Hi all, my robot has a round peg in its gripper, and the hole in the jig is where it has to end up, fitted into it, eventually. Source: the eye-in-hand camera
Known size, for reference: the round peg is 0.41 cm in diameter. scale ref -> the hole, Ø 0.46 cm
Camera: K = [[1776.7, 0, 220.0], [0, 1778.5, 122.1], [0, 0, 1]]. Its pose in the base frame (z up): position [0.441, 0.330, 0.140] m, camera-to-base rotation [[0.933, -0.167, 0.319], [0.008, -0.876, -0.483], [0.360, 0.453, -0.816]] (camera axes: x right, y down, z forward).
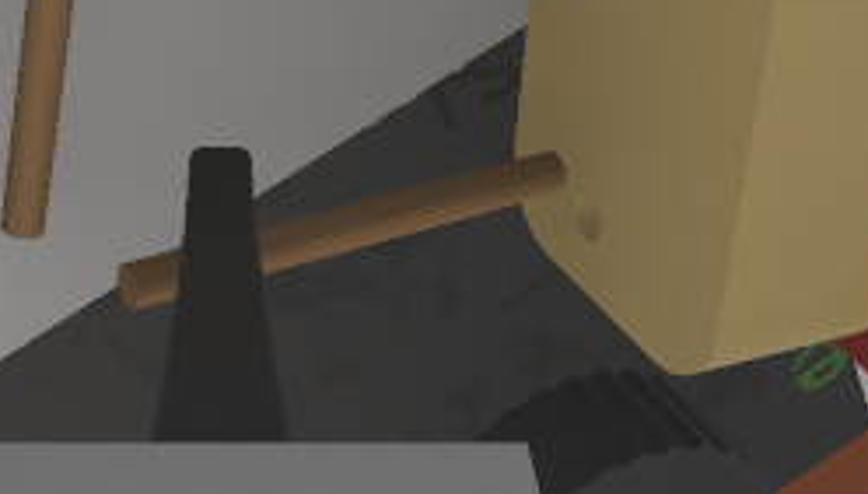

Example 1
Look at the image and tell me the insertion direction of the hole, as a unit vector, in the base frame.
[1.00, 0.00, 0.00]
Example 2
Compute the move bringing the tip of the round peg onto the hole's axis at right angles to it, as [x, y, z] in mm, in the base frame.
[0.0, -3.8, 3.5]
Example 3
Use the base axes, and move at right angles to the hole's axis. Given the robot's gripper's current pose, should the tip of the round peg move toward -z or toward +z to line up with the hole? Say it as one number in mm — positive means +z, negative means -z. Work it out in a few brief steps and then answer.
Move toward the bottom of the picture ≈ 5.2 mm, along [0.00, -0.81, 0.58]
Move further from the camera ≈ -0.6 mm, along [0.00, -0.58, -0.81]
z: 5.2 × 0.58 + -0.6 × -0.81 = 3.5 mm
Answer: +3.5
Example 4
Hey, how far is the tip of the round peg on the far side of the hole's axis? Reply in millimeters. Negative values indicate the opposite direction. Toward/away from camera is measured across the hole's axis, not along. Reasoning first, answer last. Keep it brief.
Tip at (553, 171), hole at (587, 218)
Gap along the axis ≈ 2.1 mm
Pushed straight in, it lands at (572, 167)
Its miss has a component of 3.2 px further from the camera
Scale that way ≈ 5.1 px/mm
Offset = 3.2 / 5.1 = 0.6 mm
Answer: +0.6
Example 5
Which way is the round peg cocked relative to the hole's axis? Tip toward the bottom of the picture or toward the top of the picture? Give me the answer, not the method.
Up
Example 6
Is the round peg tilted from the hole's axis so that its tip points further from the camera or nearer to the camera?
Further
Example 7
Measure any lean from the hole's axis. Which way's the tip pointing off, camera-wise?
Away from the camera.
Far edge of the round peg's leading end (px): (541, 174)
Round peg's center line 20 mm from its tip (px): (381, 218)
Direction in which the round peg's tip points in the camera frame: [0.88, -0.20, 0.43]
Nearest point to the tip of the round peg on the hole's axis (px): (568, 222)
